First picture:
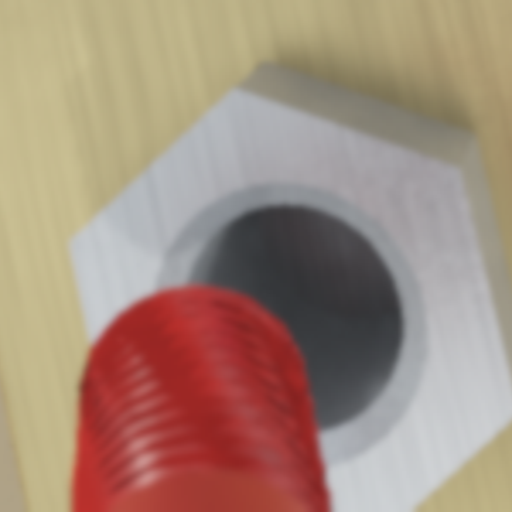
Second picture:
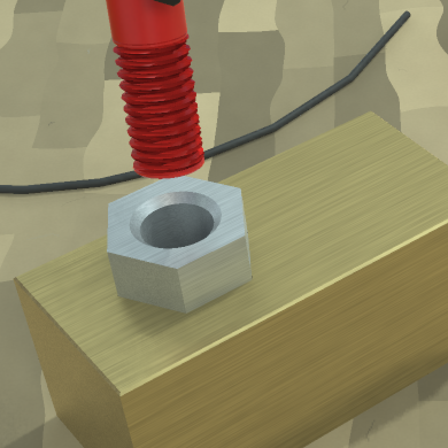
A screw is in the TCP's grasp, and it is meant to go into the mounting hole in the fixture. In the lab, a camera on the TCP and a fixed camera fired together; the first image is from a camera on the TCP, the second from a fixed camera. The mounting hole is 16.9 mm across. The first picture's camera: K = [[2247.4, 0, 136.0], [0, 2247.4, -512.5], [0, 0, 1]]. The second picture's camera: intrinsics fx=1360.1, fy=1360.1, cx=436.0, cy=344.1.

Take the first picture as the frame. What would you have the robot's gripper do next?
Tilt the screw's tail end 14° left and 5° up in the image, pivoting on its tip. Move the screw 3.7 mm right. Then push it straight in.
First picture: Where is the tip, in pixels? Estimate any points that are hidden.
(191, 395)
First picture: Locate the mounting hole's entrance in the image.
(287, 325)
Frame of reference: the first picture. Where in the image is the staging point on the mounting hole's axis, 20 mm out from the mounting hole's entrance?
(237, 408)
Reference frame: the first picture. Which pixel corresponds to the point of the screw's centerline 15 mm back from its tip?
(199, 495)
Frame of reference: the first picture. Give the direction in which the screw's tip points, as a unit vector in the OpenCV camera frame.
[-0.01, 0.00, 1.00]
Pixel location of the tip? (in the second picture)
(169, 166)
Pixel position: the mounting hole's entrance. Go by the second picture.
(175, 219)
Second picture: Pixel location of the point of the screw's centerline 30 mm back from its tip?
(149, 30)
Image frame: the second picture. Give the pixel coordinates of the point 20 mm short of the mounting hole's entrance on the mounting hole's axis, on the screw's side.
(161, 147)
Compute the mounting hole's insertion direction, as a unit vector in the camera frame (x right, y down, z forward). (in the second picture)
[0.03, 0.72, 0.69]
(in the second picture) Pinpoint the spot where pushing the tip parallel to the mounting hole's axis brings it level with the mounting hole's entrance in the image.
(181, 227)
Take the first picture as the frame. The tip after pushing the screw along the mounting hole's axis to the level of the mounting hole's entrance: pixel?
(239, 326)
